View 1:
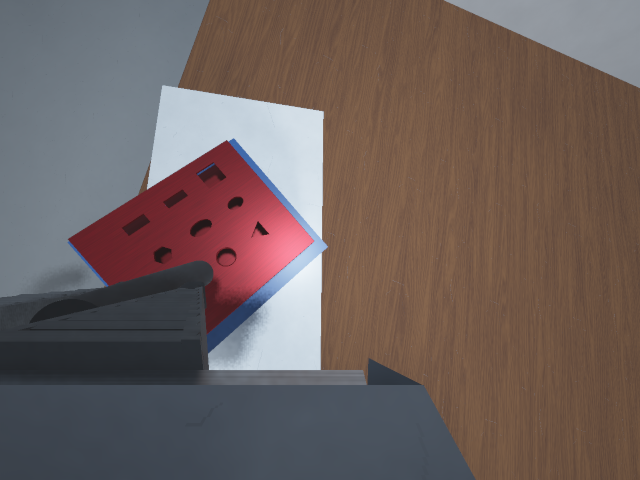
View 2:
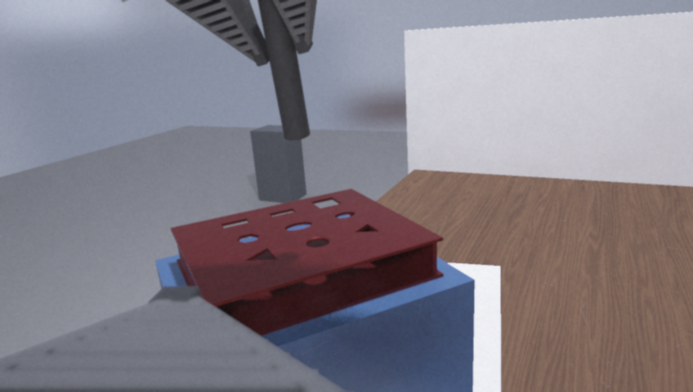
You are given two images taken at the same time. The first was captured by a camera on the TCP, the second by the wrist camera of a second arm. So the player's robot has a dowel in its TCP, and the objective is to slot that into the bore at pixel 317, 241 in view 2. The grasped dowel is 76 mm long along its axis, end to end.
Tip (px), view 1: x=199, y=273
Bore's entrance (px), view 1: x=226, y=256
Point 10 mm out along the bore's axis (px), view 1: x=223, y=255
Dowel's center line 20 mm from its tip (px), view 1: x=184, y=281
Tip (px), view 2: x=297, y=135
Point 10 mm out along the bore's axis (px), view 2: x=316, y=226
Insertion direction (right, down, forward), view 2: [0.07, 0.95, 0.32]
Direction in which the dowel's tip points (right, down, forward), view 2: [0.12, 0.88, 0.47]
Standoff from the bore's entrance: 67.8 mm
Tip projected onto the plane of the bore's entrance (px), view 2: x=308, y=252
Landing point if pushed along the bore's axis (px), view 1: x=224, y=275

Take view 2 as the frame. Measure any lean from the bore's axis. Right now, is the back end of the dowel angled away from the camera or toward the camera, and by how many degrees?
Toward the camera, 9 degrees

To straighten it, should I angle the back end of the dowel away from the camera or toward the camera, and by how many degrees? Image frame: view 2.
Away from the camera, 9 degrees

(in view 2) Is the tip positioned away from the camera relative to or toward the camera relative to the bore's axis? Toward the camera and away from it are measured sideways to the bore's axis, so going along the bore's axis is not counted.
Toward

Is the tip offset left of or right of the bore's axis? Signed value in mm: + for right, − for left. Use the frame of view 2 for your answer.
-5.6

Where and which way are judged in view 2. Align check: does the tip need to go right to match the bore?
Yes

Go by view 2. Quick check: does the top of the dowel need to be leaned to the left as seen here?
No.

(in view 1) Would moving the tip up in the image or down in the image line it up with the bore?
Up

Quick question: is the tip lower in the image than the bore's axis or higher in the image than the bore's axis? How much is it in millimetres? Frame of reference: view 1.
15.1 mm lower
